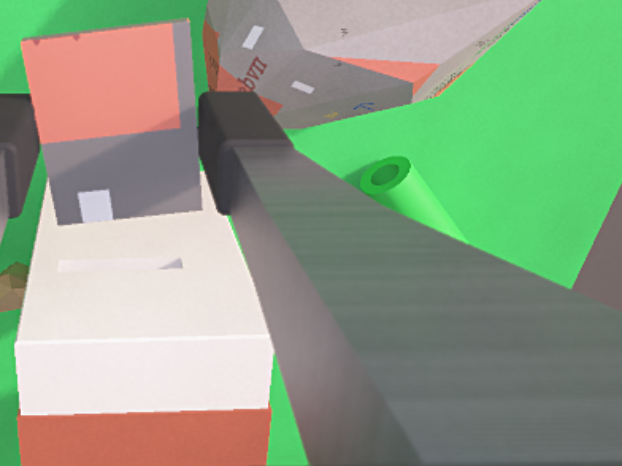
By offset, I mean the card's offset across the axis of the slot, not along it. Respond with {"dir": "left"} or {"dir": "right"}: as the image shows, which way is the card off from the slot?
{"dir": "right"}

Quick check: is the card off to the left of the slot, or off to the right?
It's off to the right.

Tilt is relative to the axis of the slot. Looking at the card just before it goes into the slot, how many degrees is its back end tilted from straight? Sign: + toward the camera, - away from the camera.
+6.1°

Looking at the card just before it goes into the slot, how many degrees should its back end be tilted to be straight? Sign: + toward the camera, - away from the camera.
-6.1°

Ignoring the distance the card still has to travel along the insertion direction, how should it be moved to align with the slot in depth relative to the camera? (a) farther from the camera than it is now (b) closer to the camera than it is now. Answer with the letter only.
a

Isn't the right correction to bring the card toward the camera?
No

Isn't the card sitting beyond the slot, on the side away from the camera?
No

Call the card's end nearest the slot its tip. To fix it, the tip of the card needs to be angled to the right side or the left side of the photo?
It needs to be angled to the left side.
